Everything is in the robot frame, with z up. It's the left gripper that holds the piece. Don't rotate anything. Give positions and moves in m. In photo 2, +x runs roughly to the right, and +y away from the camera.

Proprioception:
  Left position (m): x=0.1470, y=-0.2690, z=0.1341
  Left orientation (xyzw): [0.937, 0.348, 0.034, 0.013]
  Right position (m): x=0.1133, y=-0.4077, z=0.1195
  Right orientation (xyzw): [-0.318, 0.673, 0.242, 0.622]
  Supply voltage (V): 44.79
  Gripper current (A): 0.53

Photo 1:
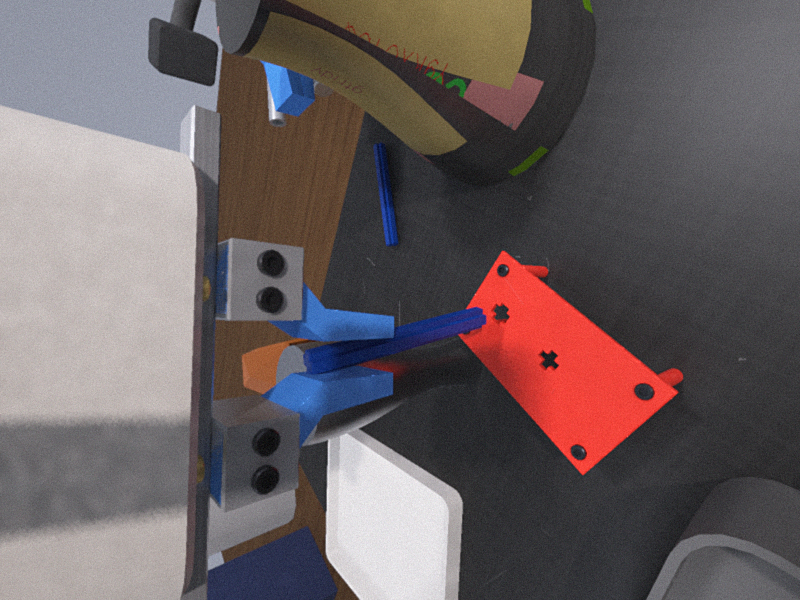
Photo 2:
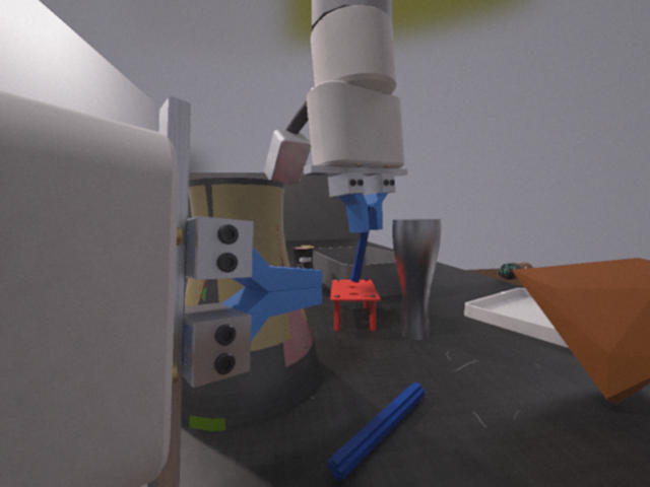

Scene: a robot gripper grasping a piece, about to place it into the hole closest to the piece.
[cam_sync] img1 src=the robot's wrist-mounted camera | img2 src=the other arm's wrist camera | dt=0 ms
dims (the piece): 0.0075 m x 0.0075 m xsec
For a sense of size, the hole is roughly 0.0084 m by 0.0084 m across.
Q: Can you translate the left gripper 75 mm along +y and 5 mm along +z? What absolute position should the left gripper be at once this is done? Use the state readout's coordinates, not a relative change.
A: x=0.1470, y=-0.1940, z=0.1391
